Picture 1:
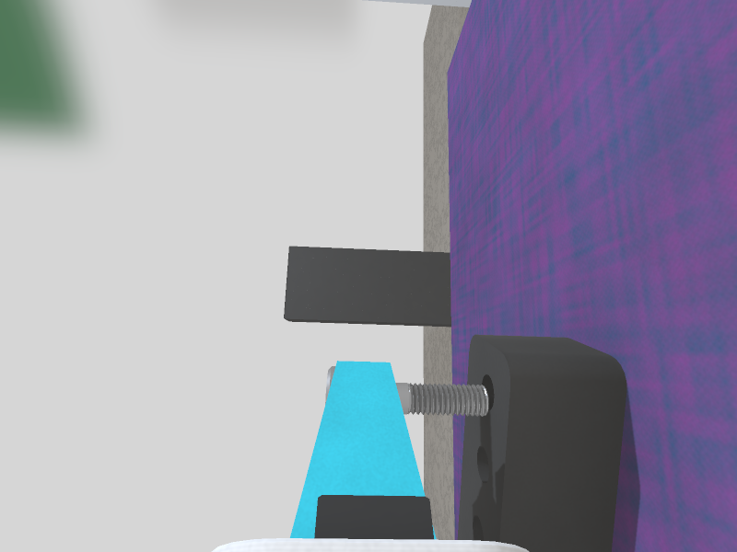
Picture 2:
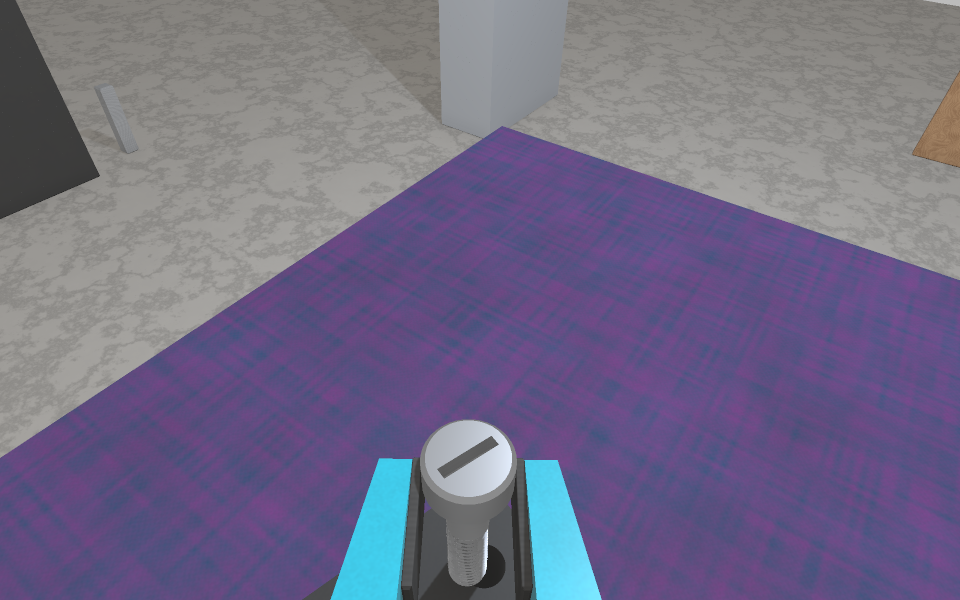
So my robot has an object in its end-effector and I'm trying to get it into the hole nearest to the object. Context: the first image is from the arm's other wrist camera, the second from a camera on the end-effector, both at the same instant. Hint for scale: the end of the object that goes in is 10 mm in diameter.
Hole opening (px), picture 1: (487, 392)
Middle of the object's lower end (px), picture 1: (483, 400)
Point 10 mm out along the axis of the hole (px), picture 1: (456, 391)
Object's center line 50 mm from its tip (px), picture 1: (330, 396)
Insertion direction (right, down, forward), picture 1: [1.00, 0.04, 0.04]
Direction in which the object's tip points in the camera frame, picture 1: [1.00, 0.04, 0.04]
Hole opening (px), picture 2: (483, 565)
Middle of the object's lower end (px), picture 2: (467, 567)
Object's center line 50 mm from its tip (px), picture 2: (468, 459)
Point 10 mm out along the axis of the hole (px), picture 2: (484, 548)
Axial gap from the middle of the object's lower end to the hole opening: 0.2 mm
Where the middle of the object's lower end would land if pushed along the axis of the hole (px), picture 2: (467, 567)
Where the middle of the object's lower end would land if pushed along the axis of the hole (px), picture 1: (484, 400)
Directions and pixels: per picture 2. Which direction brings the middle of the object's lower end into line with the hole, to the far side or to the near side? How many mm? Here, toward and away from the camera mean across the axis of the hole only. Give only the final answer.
Far side, 0.6 mm
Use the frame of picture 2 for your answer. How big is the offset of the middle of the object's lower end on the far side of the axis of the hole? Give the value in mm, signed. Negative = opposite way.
-0.6
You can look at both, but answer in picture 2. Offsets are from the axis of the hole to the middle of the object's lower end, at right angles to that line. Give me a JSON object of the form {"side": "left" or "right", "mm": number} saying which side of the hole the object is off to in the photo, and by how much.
{"side": "left", "mm": 4.2}
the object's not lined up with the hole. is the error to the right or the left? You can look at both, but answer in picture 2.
to the left
